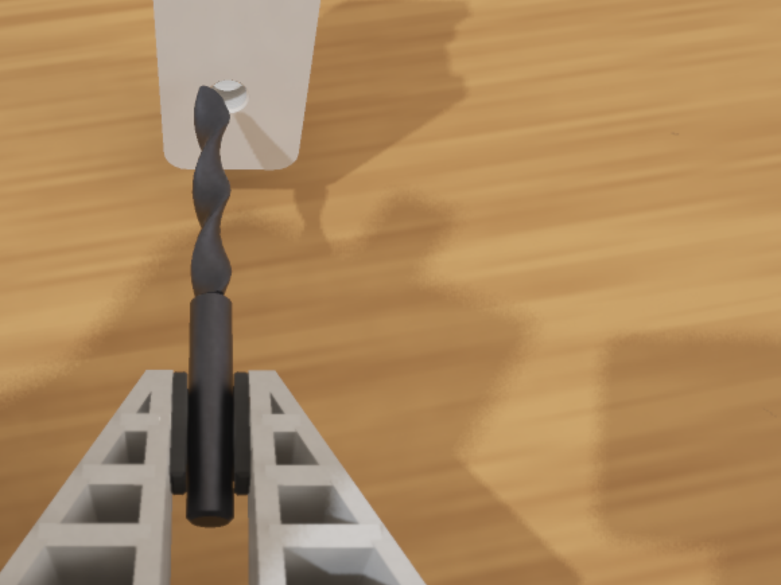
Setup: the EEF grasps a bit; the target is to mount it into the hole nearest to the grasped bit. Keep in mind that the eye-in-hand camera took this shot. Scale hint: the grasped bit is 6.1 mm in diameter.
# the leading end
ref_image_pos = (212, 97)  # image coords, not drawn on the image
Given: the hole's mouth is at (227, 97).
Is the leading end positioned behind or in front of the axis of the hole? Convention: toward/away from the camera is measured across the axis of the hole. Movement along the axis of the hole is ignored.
in front

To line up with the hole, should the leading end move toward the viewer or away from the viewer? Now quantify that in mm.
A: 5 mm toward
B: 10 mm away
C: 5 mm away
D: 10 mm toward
C
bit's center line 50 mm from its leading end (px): (210, 363)
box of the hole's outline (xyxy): [209, 82, 246, 111]
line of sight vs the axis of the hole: 43 deg
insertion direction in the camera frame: [0.00, -0.90, 0.44]
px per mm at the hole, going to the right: 5.8
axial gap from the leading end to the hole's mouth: 5 mm
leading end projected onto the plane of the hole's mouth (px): (212, 75)
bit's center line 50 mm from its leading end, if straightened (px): (210, 363)
